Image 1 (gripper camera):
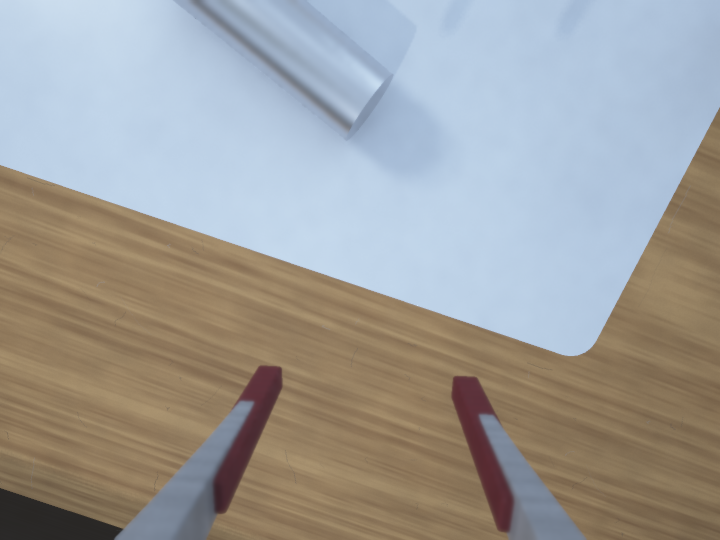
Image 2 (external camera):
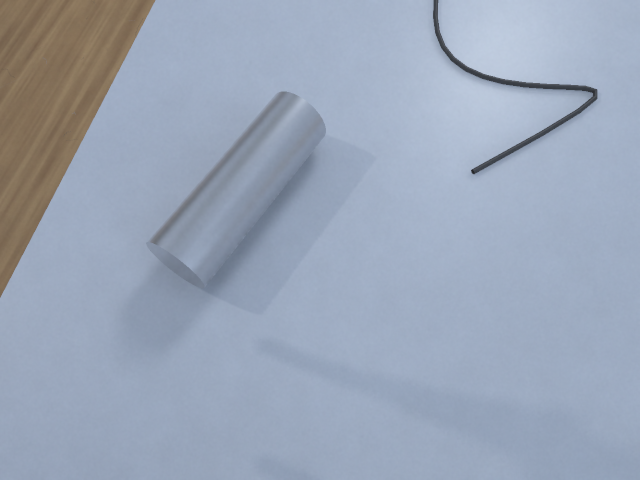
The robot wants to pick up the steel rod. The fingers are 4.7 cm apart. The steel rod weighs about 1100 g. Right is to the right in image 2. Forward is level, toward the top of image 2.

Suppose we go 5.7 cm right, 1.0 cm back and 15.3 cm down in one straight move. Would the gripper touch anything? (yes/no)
yes
